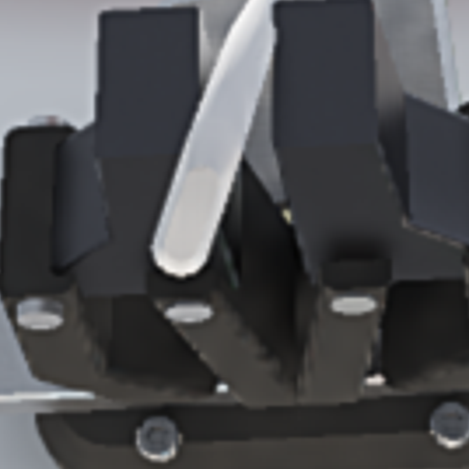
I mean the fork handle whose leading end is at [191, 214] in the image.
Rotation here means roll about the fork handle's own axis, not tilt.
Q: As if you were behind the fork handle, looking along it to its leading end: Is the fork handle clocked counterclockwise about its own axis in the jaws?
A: yes
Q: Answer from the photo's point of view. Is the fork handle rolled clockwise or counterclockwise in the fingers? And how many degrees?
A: clockwise, 23°
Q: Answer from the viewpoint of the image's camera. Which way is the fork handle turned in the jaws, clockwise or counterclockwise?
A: clockwise
